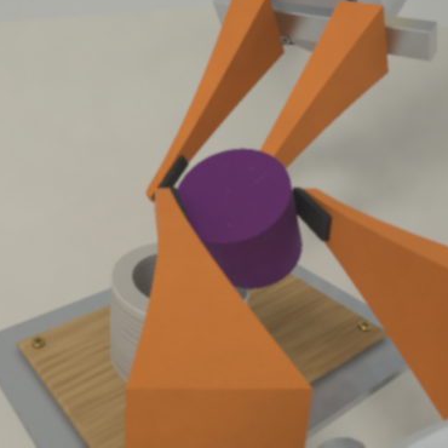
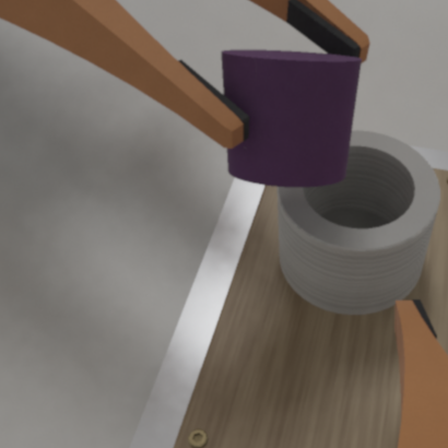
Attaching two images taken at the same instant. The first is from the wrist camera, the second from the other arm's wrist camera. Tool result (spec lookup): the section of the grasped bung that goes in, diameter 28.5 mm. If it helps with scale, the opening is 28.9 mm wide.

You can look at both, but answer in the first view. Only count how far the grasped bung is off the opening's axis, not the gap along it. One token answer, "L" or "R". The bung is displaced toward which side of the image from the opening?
R
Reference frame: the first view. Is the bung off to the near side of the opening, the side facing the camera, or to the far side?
near
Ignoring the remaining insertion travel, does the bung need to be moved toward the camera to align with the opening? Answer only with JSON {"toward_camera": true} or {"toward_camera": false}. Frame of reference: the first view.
{"toward_camera": false}
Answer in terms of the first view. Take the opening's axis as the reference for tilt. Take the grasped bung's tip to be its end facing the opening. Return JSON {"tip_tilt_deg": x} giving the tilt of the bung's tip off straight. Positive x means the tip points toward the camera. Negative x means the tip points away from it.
{"tip_tilt_deg": -27.6}
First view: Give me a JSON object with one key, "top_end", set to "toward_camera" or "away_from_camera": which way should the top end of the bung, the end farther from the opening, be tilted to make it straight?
{"top_end": "away_from_camera"}
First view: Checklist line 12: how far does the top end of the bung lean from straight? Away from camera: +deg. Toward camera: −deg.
-27.6°
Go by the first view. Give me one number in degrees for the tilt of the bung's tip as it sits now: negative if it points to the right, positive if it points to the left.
-18.4°
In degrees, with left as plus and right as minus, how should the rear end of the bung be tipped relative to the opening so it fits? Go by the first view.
-18.4°
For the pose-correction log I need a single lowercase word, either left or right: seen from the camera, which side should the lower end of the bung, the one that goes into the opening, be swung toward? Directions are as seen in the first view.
left
